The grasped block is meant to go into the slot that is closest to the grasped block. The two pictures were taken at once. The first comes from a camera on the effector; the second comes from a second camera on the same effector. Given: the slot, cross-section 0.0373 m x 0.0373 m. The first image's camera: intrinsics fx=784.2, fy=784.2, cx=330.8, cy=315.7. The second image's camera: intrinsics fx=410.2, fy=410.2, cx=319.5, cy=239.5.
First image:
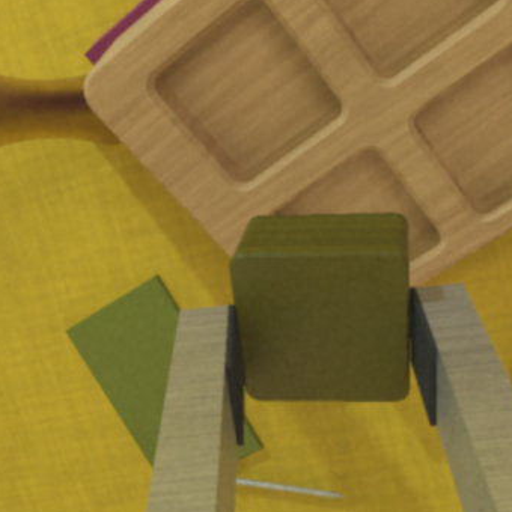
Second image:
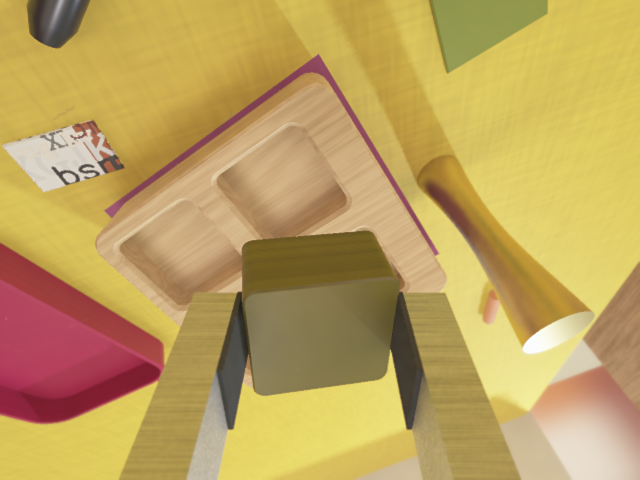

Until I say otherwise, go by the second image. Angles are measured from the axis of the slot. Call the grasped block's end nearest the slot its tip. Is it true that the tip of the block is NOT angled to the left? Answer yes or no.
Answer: no
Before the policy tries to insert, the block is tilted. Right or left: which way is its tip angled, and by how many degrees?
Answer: Left, 5 degrees
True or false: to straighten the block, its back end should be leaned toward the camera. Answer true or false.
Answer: true
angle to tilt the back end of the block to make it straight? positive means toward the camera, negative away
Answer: +5°
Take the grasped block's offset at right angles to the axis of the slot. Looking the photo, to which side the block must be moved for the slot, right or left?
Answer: Left
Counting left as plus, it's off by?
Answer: -7.3 mm
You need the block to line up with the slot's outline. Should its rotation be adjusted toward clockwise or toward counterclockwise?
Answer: It should be adjusted toward counterclockwise.
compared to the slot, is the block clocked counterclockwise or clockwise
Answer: clockwise
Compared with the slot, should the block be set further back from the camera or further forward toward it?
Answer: Further forward
